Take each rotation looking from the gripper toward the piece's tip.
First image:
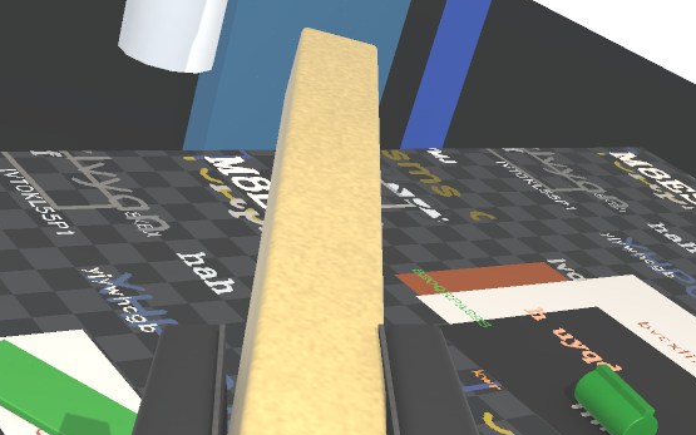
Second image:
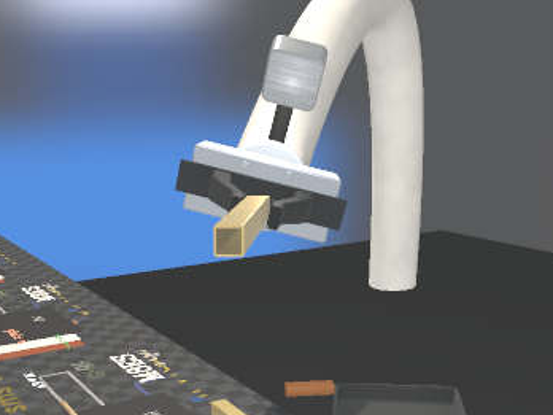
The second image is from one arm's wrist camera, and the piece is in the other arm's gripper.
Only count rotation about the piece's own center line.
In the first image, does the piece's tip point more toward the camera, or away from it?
away
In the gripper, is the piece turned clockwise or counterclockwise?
clockwise
